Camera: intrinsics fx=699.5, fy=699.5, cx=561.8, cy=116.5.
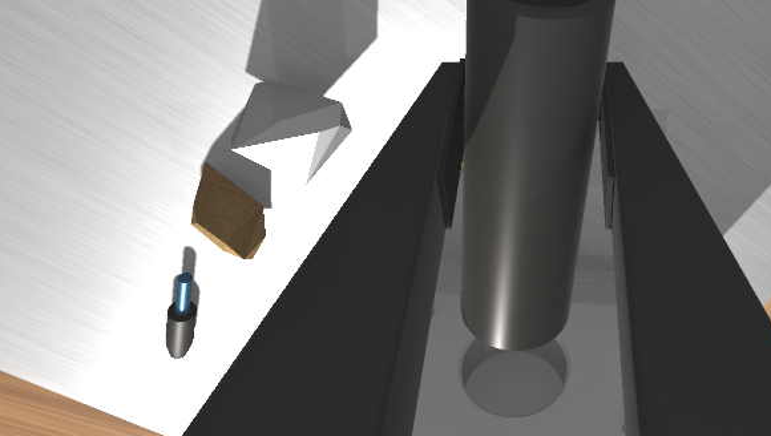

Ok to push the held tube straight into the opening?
Not yet. Swing the held tube's rear end 3° left and 3° to the near side, pivoting on its tip. Then push it straight in.

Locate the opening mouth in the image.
[514, 364]

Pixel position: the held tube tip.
[515, 305]

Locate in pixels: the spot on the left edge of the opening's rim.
[461, 365]

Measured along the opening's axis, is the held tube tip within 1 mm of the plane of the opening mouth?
No

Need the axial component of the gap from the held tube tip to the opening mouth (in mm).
21.6 mm

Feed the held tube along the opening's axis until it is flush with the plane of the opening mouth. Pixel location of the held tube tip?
[514, 364]

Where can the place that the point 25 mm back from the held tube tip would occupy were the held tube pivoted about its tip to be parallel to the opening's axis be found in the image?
[516, 223]
